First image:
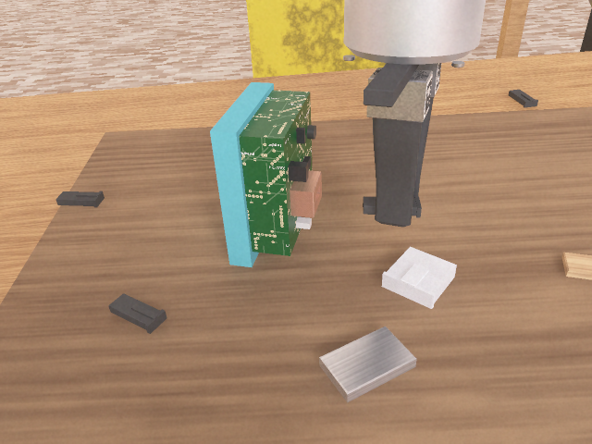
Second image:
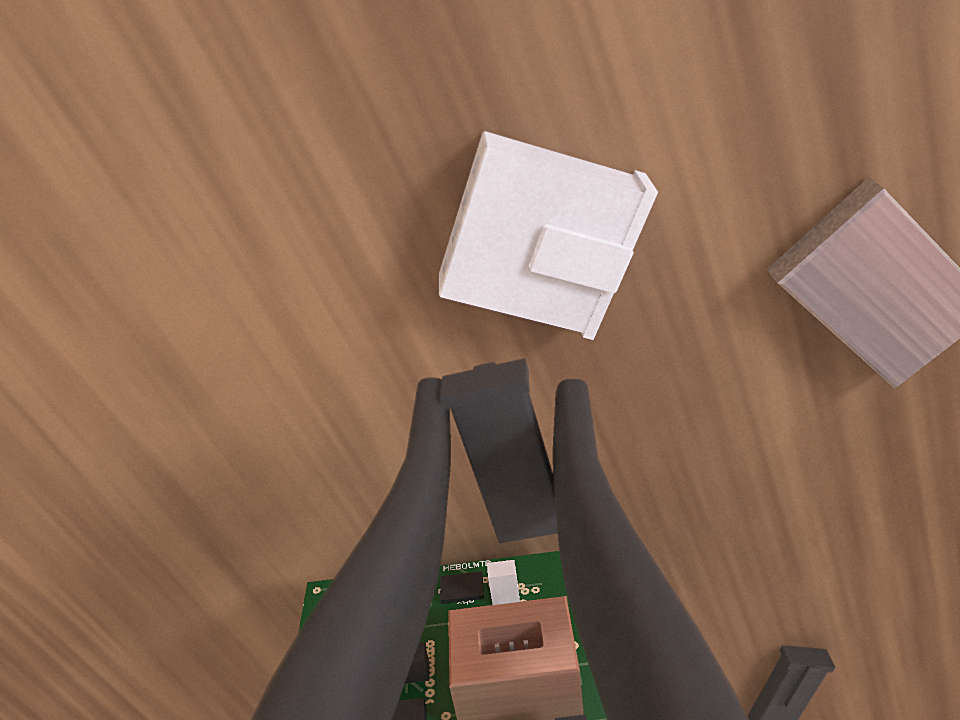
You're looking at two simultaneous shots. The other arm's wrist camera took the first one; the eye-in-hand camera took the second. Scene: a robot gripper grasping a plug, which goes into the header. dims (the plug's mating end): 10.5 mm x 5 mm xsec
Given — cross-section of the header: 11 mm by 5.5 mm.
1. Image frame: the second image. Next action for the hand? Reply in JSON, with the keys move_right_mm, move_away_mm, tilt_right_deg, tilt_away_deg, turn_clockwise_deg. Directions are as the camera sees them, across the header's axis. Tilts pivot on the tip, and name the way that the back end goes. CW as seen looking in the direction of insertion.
{"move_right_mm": -6.0, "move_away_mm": 0.2, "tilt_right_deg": 8, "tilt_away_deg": -1, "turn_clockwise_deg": -4}
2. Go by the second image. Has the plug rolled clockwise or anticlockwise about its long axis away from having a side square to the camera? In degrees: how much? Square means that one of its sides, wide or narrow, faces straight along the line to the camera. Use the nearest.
clockwise, 11.3 deg
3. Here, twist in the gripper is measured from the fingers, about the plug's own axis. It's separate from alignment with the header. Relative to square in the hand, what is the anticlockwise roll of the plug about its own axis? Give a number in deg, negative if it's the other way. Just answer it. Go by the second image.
-0.2
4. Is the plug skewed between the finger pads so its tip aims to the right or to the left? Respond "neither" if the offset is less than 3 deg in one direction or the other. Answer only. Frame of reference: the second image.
right
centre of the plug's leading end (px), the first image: (363, 205)
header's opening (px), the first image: (317, 194)
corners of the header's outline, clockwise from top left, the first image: (319, 184), (320, 193), (315, 204), (315, 195)
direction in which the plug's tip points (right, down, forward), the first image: [-1.00, -0.04, 0.09]
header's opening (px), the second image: (510, 637)
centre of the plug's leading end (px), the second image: (531, 527)
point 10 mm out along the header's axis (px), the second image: (503, 597)
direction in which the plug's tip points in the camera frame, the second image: [0.27, 0.83, 0.50]
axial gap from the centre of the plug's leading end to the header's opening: 25 mm
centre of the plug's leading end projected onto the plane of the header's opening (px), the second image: (545, 633)
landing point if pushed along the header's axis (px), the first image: (315, 200)
